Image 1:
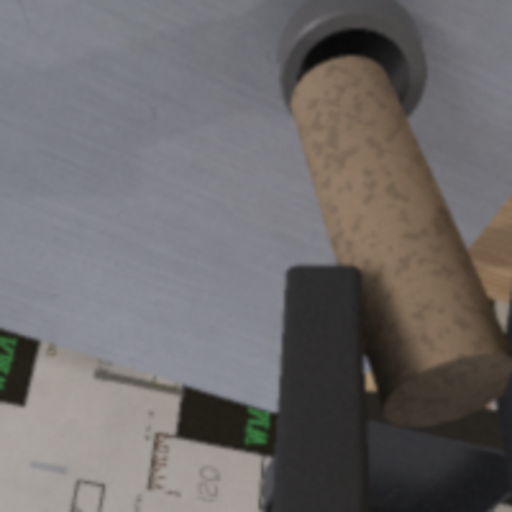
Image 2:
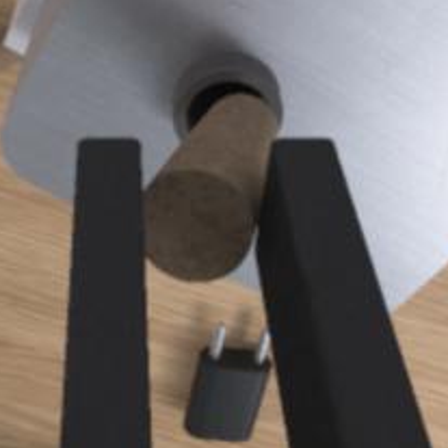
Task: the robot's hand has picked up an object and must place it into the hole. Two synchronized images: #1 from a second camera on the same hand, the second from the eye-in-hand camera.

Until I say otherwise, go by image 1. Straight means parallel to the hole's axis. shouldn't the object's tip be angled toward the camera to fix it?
no
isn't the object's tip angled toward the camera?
yes
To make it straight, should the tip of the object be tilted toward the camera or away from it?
The tip should be tilted 17° away from the camera.
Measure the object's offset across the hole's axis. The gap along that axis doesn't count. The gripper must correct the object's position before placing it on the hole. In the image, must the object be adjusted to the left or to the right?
To the right
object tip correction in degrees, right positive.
10
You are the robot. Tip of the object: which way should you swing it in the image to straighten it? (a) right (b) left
a
